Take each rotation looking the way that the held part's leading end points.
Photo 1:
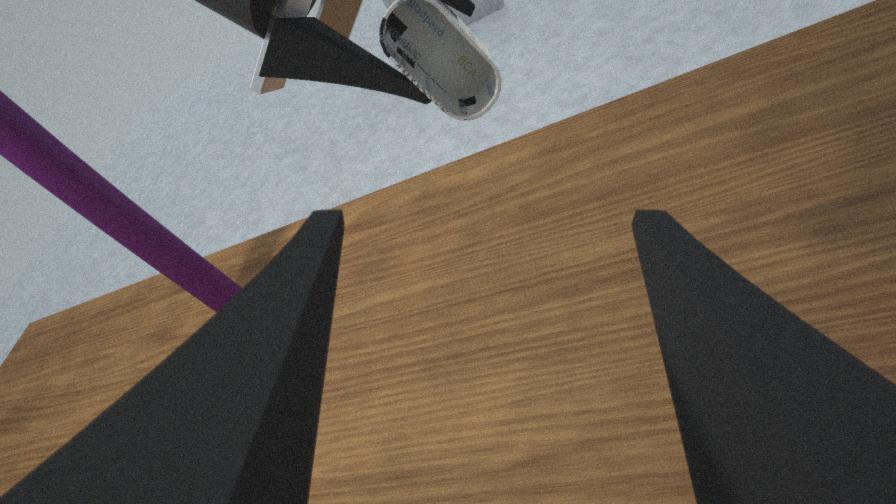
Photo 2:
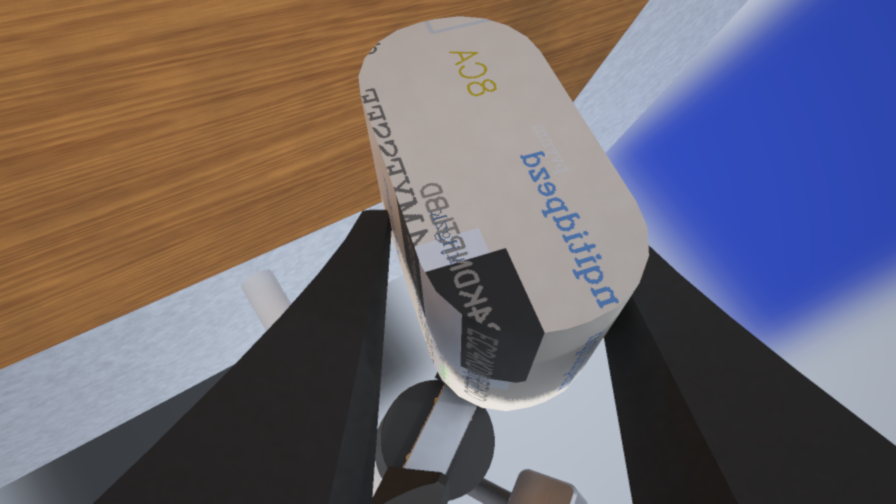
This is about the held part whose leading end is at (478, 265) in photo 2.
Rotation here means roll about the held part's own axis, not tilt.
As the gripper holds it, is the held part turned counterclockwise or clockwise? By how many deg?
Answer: counterclockwise, 18.5°

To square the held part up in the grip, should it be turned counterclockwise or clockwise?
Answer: clockwise
